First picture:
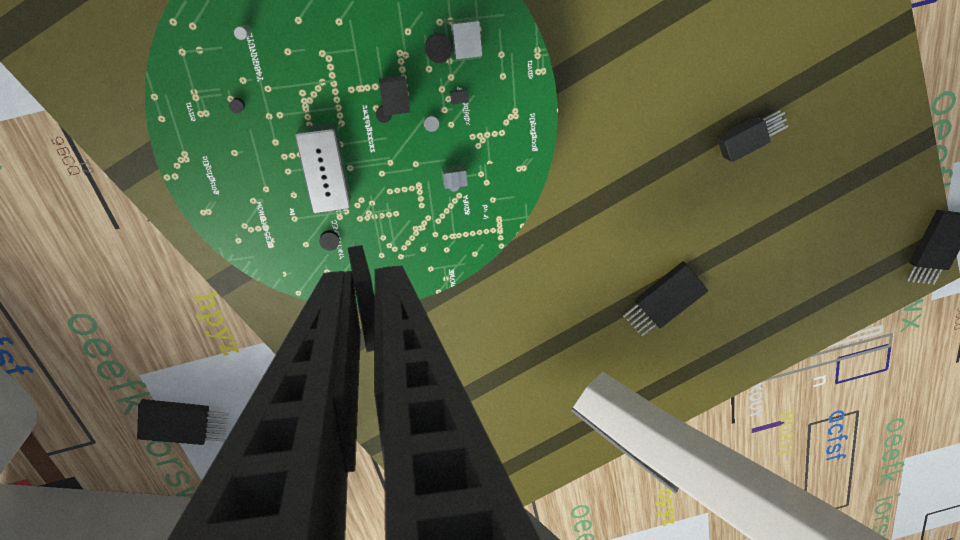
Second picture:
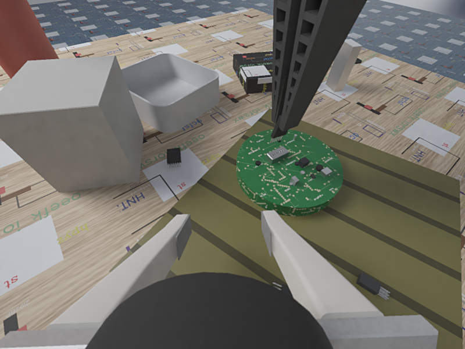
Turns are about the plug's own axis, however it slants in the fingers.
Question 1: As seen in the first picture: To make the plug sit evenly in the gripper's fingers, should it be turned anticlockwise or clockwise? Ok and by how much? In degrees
clockwise, 3 deg
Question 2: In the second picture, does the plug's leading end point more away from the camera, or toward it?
away
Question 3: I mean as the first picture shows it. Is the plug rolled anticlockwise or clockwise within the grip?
anticlockwise
